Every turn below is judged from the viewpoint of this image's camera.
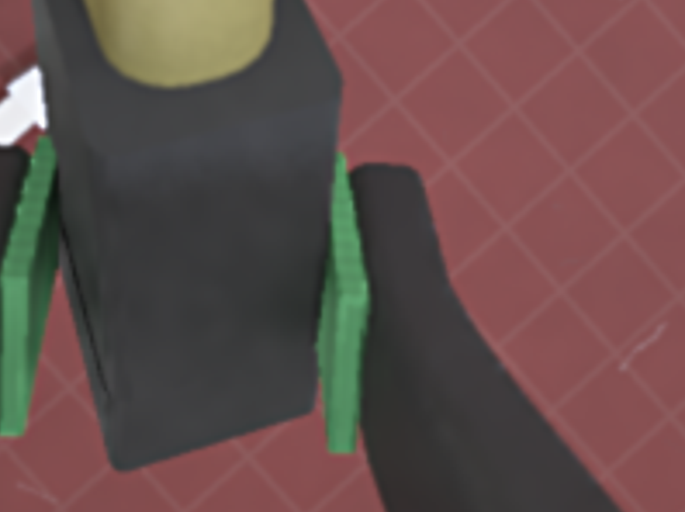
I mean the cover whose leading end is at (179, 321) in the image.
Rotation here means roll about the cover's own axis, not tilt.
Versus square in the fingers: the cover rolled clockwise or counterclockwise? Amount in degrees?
19 deg counterclockwise
